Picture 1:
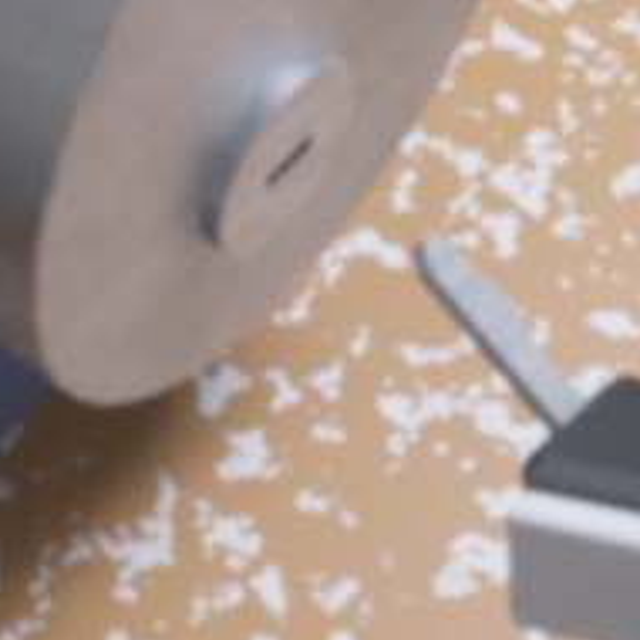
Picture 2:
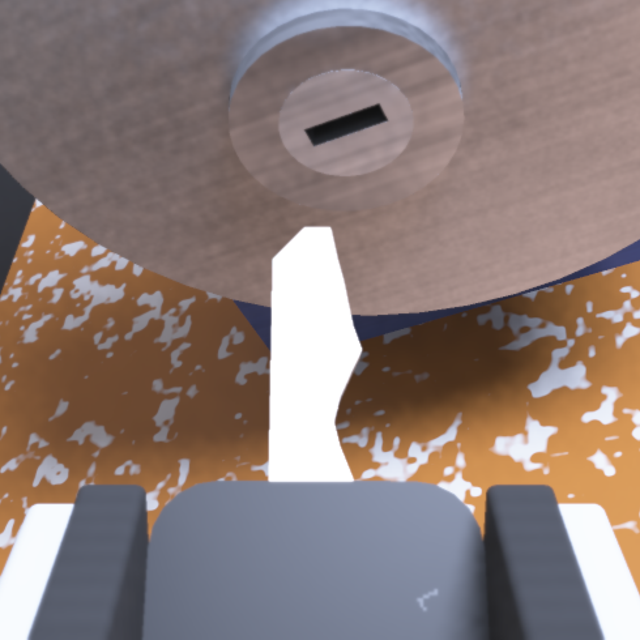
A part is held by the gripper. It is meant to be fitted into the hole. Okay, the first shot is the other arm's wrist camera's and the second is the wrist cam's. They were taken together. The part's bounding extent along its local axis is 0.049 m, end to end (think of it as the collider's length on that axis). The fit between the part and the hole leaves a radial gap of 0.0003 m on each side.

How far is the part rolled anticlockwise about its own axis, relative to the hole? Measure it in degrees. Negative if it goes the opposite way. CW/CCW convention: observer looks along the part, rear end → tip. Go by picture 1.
-24.1

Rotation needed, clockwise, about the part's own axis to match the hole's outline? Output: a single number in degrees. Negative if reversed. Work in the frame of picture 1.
-24.1

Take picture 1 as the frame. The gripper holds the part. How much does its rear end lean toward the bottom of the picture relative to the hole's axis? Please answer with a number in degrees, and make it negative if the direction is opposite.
18.3

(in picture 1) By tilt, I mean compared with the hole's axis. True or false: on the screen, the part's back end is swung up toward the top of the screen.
False

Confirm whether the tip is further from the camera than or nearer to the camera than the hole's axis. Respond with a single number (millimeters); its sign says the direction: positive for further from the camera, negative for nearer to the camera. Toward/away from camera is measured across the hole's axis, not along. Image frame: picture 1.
-3.6

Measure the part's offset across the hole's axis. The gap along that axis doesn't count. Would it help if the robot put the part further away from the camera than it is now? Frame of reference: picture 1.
Yes

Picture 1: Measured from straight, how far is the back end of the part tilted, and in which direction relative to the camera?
11.3°, away from the camera

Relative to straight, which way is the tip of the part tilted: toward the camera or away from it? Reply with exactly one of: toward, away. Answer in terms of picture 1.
toward
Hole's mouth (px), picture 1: (289, 161)
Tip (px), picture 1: (422, 239)
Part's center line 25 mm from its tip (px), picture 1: (587, 432)
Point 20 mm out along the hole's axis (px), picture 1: (445, 257)
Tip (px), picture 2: (317, 232)
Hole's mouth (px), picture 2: (346, 125)
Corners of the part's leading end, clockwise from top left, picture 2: (304, 228), (330, 228), (330, 236), (304, 236)
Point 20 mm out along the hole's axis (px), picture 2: (349, 266)
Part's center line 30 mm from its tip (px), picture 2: (316, 575)
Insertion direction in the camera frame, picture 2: [0.00, -0.71, 0.70]
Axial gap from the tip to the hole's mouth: 18.0 mm
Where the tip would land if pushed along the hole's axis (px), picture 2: (317, 107)
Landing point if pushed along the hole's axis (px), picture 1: (280, 152)

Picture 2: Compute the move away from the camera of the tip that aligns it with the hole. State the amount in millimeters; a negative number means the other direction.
2.3

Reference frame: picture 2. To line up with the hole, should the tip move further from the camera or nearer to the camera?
Further
